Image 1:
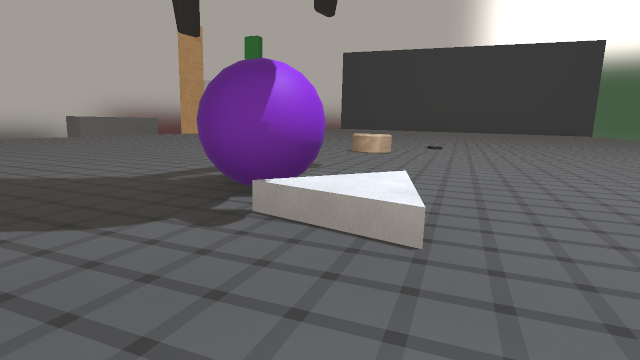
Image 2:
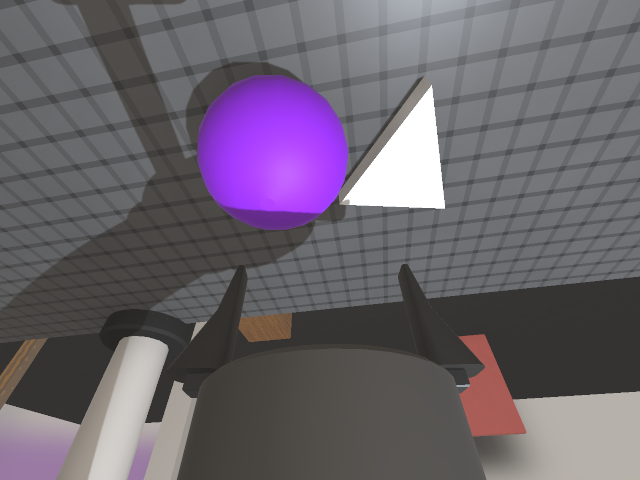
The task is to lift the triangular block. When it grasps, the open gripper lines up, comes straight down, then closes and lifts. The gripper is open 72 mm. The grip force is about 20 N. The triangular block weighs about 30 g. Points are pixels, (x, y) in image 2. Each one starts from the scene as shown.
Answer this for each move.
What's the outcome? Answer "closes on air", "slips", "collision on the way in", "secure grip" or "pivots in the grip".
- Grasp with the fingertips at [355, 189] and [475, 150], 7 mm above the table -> collision on the way in
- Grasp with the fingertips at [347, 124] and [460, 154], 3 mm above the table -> collision on the way in
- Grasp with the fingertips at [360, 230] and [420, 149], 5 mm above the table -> collision on the way in
